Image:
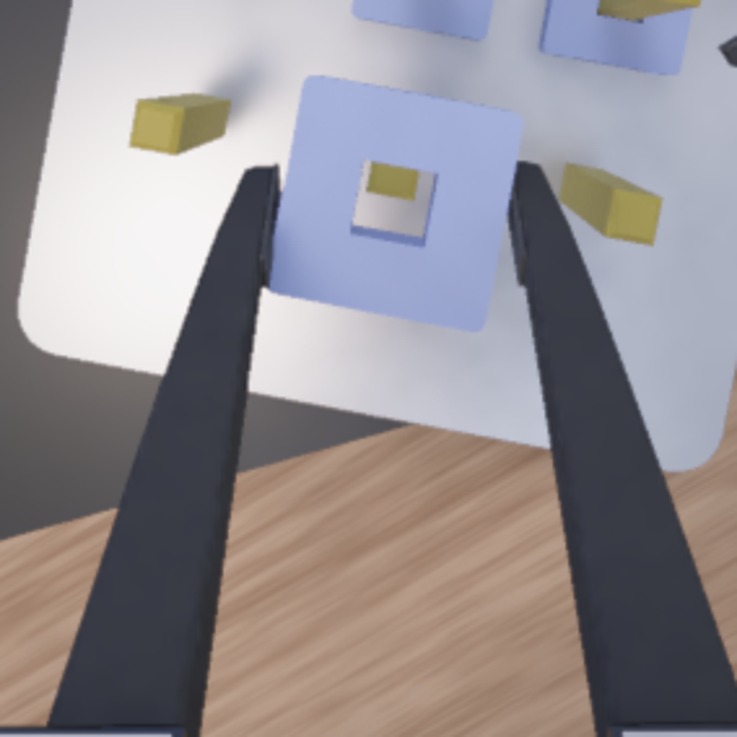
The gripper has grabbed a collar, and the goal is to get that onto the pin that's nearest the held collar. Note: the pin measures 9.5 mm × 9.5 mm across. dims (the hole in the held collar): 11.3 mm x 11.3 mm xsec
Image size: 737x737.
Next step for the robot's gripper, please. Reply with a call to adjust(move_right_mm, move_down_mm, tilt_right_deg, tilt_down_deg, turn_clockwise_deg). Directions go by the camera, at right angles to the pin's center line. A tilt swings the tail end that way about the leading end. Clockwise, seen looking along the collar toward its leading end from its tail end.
adjust(0.0, 0.0, 0, 0, 0)
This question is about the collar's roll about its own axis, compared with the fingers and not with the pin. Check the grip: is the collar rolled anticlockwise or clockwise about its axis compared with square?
Clockwise
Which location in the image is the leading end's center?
[394, 195]
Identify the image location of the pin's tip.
[394, 173]
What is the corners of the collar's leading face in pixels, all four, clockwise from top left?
[309, 72], [517, 111], [478, 318], [271, 279]
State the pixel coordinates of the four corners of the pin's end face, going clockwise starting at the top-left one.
[380, 153], [414, 159], [408, 193], [374, 187]
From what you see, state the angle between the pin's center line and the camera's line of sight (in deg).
6 degrees
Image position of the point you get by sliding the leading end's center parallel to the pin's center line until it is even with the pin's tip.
[394, 173]
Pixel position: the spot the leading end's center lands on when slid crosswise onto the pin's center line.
[394, 195]
